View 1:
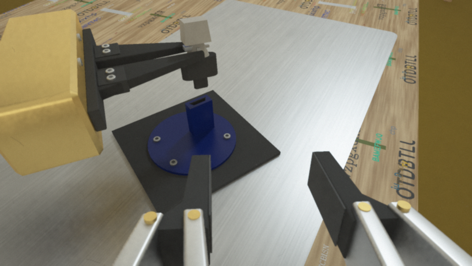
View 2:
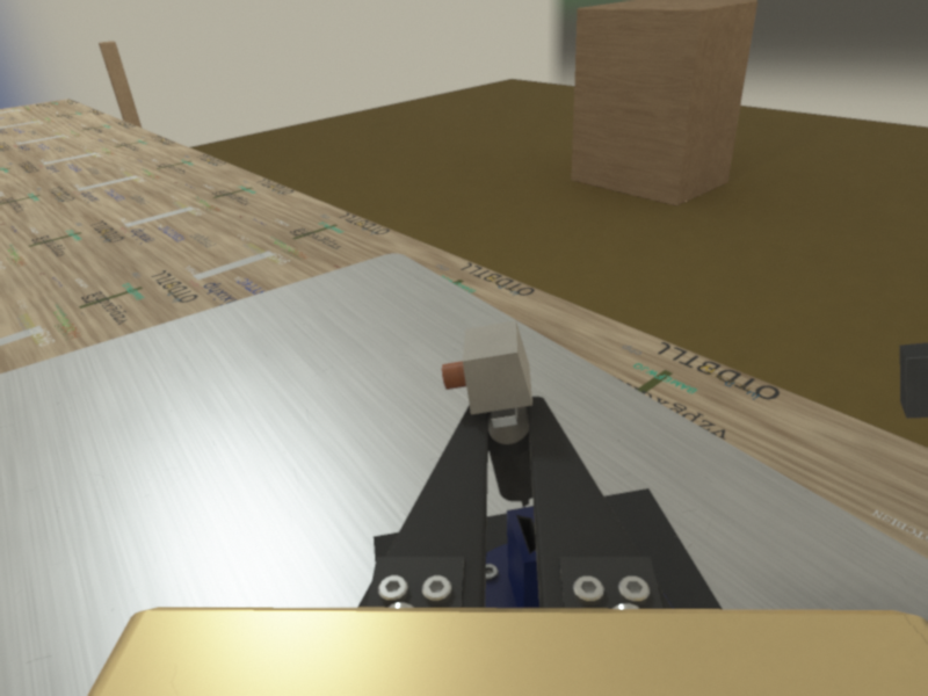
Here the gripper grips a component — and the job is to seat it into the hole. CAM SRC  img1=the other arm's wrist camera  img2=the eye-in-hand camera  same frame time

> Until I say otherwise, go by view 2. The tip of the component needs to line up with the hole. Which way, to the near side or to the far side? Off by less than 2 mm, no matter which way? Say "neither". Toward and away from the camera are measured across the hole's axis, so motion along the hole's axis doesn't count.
Near side
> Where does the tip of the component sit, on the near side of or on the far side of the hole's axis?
Far side
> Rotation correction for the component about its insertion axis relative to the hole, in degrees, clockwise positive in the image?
-13
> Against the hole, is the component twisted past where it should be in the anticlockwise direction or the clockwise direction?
clockwise
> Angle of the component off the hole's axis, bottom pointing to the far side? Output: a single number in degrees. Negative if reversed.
-1
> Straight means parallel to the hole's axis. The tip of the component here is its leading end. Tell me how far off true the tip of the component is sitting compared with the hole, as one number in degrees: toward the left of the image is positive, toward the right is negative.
-10°
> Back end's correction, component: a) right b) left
a
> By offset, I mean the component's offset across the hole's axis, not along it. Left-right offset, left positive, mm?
1.1 mm
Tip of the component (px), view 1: [201, 87]
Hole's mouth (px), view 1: [198, 101]
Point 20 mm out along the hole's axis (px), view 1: [195, 80]
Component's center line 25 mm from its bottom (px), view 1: [197, 56]
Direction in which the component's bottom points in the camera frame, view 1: [0.05, 0.83, 0.56]
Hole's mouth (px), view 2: [529, 532]
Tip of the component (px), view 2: [525, 493]
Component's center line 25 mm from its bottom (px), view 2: [509, 424]
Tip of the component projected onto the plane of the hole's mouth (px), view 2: [525, 522]
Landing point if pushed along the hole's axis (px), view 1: [203, 99]
